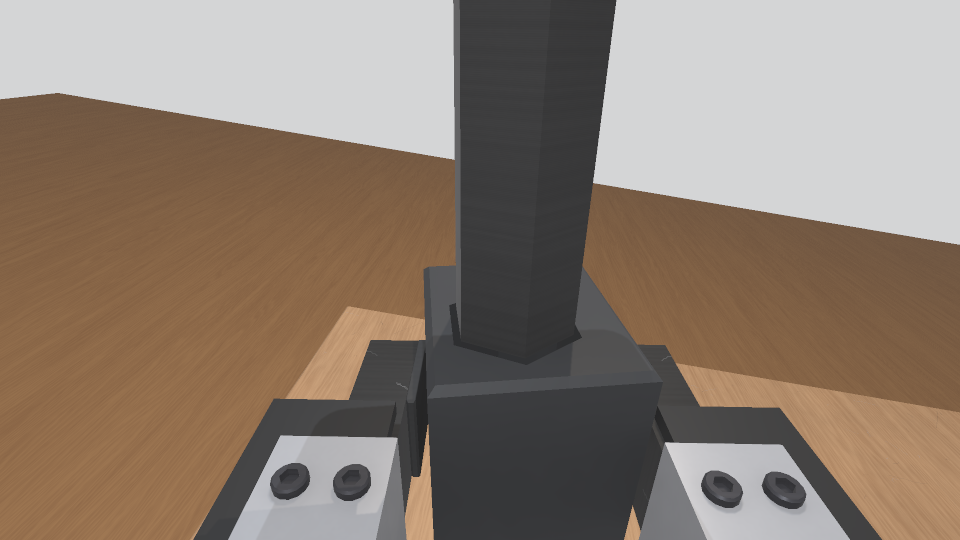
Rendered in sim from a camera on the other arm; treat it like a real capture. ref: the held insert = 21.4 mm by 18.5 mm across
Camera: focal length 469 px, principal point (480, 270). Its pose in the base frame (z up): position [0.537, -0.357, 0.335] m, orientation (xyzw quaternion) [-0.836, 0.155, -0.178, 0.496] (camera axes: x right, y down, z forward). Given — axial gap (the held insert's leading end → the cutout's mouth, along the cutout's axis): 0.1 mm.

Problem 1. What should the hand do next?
It's lined up and straight, so guide it straight in.
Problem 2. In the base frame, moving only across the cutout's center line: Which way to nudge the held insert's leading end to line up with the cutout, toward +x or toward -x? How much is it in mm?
0.0 mm
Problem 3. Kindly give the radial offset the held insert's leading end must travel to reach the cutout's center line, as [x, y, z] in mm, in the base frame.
[0.0, 0.0, 0.0]
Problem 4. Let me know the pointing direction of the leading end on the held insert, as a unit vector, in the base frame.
[0.12, -0.05, -0.99]
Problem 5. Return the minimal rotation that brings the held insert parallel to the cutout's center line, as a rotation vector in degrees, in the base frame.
[0, 0, 0]
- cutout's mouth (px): (512, 320)
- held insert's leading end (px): (512, 319)
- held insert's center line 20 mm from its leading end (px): (518, 209)
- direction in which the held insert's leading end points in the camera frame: [-0.01, 0.89, 0.46]
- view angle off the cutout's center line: 56.9°
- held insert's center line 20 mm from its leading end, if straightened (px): (518, 209)
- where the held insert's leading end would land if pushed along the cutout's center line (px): (512, 320)
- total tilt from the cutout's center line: 0.0°
